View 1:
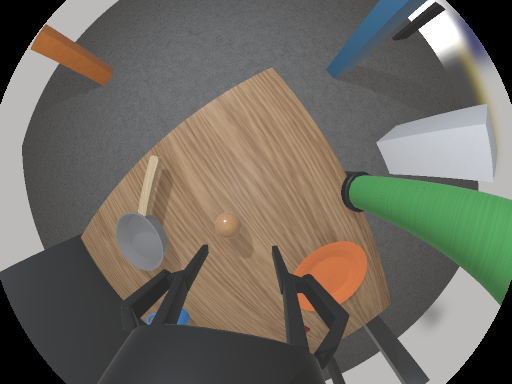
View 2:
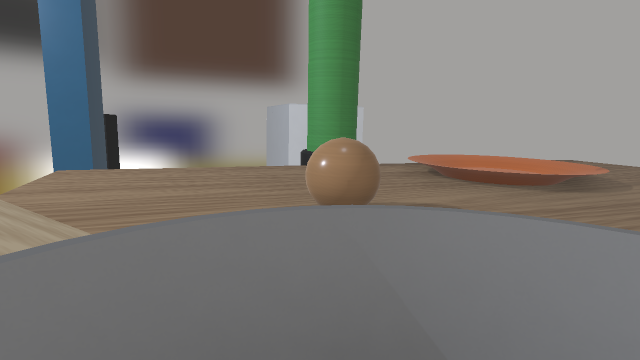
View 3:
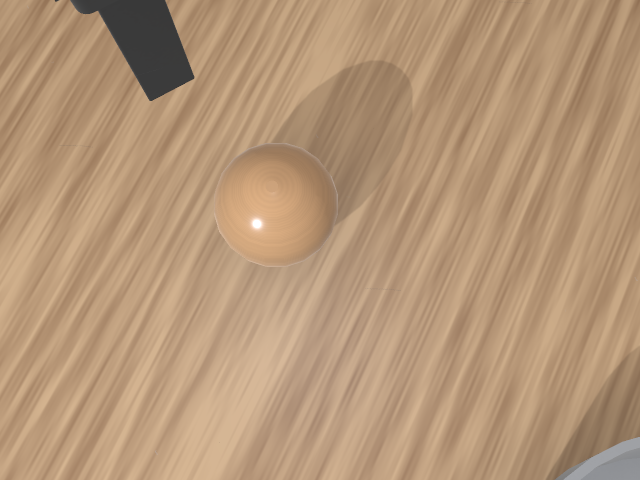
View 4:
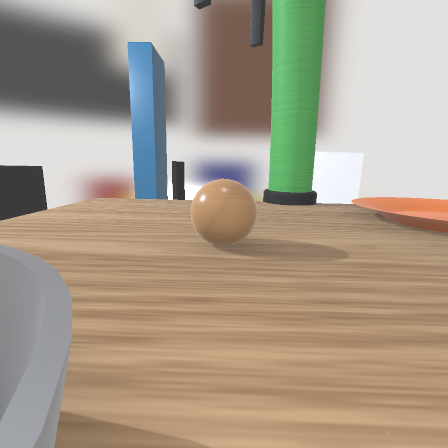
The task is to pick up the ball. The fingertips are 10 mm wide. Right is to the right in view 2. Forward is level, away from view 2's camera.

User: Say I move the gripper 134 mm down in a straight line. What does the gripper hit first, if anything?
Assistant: The ball
